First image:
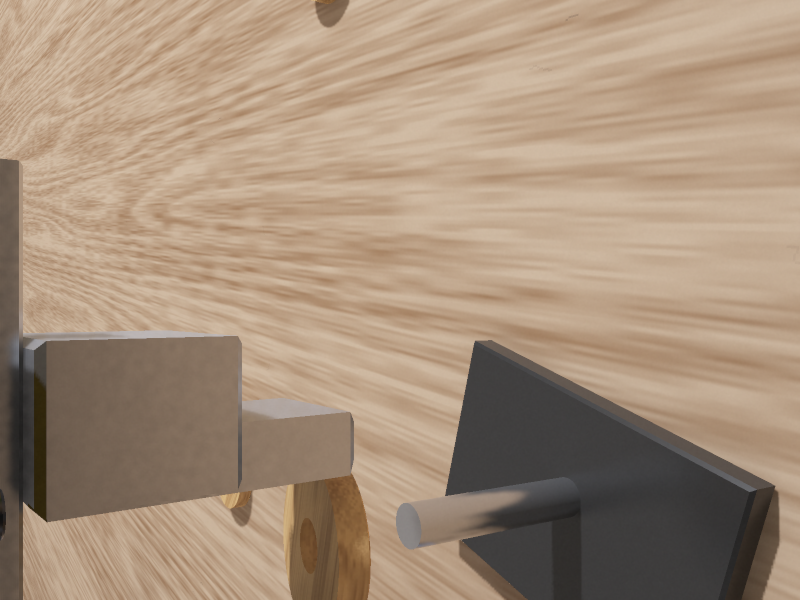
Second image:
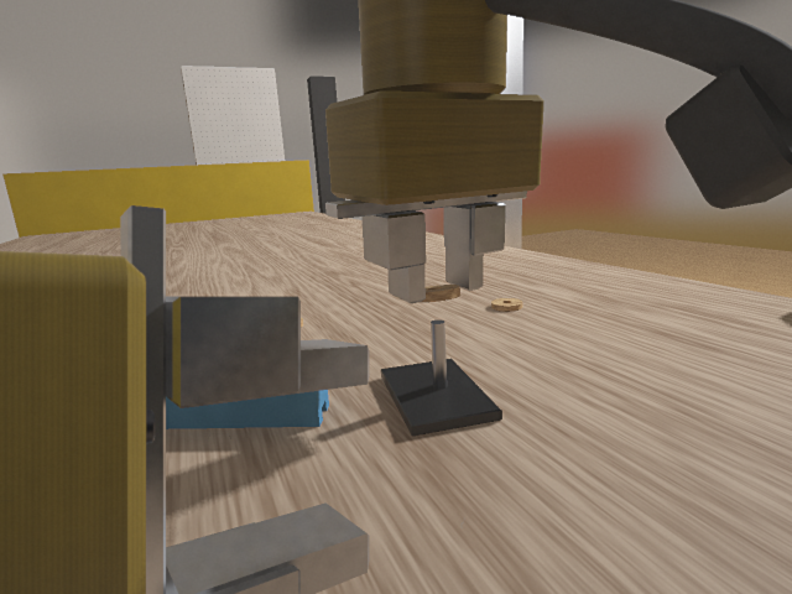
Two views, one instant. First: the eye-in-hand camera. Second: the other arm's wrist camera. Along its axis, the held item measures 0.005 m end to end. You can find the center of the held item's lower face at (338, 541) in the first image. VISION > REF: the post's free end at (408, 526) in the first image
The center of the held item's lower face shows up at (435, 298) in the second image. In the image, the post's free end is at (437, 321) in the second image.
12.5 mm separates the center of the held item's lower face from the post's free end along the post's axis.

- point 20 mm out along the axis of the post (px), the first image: (295, 546)
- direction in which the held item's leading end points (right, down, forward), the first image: [0.90, 0.02, 0.43]
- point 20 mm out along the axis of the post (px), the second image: (436, 283)
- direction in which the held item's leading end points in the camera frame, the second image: [0.11, 0.99, 0.13]
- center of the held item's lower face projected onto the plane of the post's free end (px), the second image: (435, 321)
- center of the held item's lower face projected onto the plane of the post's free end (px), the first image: (406, 529)
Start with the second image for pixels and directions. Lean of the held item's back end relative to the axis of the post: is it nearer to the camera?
no
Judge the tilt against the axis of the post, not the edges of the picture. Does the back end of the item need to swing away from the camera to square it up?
No
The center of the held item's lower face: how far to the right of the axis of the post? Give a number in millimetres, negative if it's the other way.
-0.9
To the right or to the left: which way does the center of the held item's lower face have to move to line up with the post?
right
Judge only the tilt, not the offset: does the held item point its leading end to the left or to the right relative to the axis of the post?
right
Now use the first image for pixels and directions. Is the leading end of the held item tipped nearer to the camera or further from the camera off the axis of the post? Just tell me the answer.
nearer
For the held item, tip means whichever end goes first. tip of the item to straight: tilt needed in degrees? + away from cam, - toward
+7°
